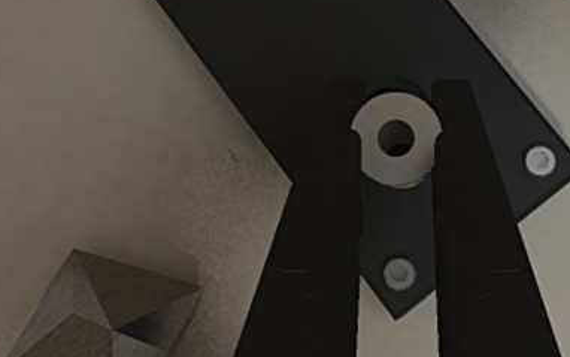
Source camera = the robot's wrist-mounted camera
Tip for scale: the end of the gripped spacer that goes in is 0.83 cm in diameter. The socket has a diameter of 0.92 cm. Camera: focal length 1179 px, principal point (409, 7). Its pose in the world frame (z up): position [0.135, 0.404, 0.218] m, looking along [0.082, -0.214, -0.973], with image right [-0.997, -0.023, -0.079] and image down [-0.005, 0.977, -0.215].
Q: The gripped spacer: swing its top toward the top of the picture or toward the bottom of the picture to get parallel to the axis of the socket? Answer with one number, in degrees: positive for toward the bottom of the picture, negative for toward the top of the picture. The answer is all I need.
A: 0

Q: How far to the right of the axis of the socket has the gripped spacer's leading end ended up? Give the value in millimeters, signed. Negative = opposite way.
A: +2

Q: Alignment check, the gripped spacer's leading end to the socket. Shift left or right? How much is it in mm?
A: 2 mm left

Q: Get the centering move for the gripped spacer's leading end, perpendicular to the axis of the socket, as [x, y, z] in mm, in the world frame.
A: [2.2, -6.1, 0.0]

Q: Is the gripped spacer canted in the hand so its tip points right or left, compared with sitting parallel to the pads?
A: Right

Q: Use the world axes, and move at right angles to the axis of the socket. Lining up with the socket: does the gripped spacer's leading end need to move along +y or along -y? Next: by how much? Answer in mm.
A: 6 mm -y

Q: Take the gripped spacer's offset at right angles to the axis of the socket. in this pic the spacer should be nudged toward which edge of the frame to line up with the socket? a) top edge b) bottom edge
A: a

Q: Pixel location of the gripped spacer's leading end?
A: (401, 159)

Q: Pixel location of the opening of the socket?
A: (388, 118)

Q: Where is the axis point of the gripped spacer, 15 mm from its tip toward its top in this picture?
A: (398, 147)

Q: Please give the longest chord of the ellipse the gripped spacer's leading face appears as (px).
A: 58

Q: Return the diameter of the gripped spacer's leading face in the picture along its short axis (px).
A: 58

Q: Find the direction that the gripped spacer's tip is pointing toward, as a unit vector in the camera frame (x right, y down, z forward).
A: [0.02, 0.22, 0.97]

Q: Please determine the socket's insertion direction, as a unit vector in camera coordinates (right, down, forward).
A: [0.08, 0.22, 0.97]

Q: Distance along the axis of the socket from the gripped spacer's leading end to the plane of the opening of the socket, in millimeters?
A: Unclear when looking along the axis: probably 0 to 16 mm. A look from the side would help.

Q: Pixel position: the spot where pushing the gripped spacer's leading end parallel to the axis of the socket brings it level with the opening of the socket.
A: (403, 160)
